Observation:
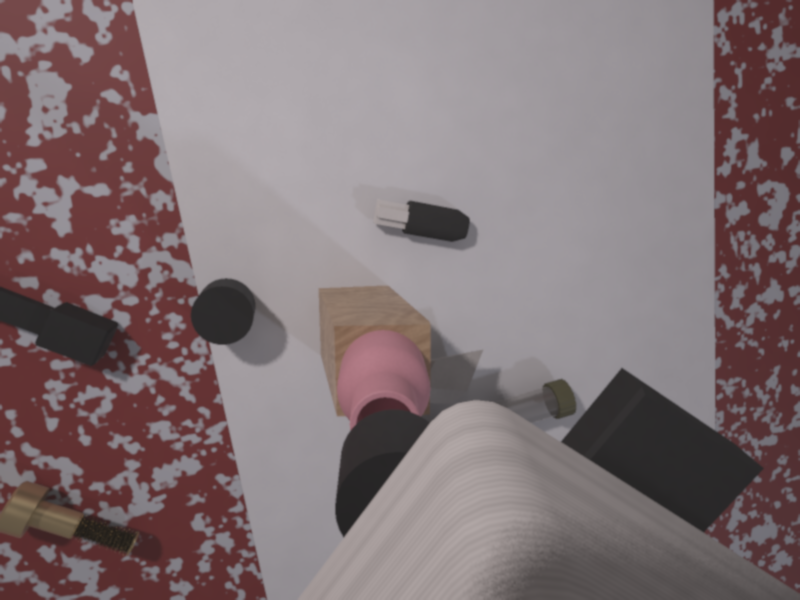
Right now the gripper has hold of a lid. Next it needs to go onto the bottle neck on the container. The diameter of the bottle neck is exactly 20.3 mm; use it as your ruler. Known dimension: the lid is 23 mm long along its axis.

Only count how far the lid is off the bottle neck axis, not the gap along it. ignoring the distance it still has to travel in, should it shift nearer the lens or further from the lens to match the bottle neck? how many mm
nearer the lens, 1.7 mm
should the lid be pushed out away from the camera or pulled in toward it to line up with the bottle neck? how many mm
pulled in toward the camera, 1.7 mm
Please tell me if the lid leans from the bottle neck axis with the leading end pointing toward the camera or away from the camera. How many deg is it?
0°
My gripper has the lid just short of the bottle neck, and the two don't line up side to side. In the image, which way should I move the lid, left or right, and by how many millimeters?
Left, 1.7 mm
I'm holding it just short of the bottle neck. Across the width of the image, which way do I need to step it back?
To the left.
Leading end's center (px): [392, 457]
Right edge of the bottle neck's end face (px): [419, 422]
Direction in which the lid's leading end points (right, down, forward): [-0.05, -0.21, 0.98]
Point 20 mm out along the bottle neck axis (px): [386, 458]
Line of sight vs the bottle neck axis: 24°
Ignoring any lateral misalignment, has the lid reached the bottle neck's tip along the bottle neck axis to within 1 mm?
No
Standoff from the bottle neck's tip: 16.5 mm
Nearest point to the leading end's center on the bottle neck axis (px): [386, 451]
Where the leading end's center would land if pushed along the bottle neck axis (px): [391, 429]
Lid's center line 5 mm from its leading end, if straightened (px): [393, 467]
